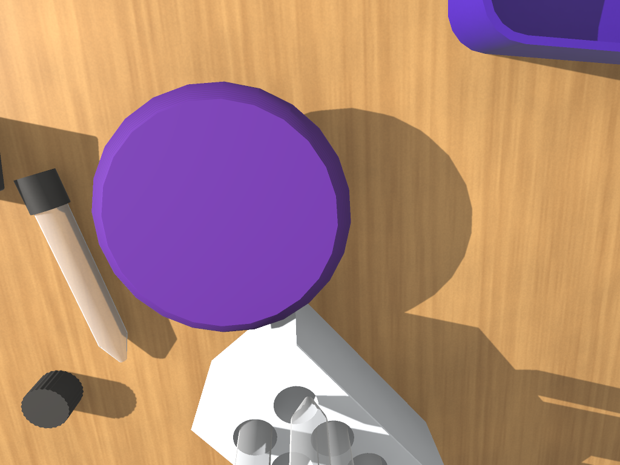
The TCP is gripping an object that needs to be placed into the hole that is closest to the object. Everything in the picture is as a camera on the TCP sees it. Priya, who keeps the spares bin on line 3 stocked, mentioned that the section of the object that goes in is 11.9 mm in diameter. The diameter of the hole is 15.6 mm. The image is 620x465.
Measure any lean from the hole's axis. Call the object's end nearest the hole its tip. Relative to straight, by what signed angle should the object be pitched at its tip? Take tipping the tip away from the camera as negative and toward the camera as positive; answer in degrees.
-2°
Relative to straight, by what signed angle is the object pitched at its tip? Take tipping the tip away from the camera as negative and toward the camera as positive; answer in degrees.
+2°
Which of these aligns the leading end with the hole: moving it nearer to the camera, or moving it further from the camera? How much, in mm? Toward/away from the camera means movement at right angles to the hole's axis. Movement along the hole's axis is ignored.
further, 3 mm
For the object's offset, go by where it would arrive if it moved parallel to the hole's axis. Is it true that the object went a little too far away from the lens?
No
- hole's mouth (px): (295, 405)
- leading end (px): (308, 400)
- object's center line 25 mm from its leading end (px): (309, 457)
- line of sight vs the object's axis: 39°
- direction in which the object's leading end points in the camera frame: [-0.02, -0.31, 0.95]
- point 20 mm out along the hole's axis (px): (296, 448)
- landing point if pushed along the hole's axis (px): (308, 397)
